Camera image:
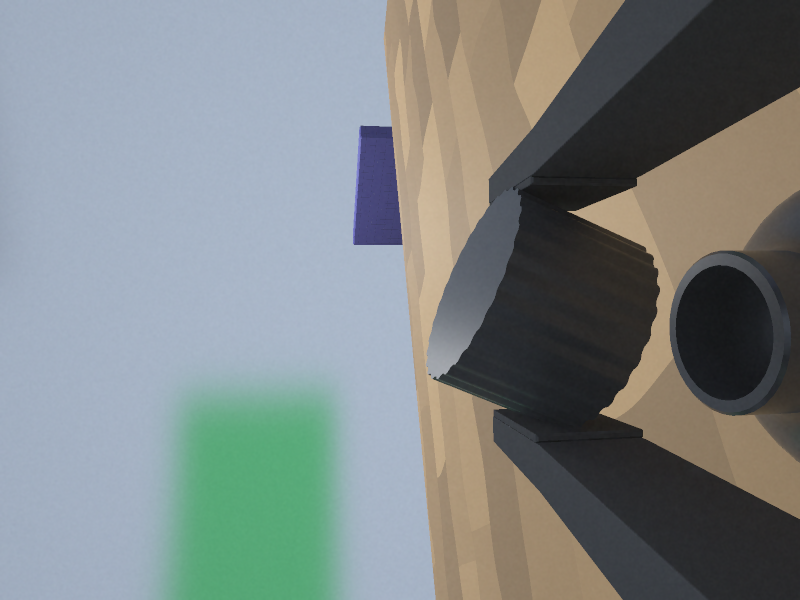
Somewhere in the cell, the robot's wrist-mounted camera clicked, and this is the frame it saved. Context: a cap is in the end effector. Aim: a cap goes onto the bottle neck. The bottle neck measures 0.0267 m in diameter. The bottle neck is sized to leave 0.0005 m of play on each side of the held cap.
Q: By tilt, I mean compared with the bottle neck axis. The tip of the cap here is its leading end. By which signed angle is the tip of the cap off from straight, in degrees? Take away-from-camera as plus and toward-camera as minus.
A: +2°

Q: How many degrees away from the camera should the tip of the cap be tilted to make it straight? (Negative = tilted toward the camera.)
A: -2°

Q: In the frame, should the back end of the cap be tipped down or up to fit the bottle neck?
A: down

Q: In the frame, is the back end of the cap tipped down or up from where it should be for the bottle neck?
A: up
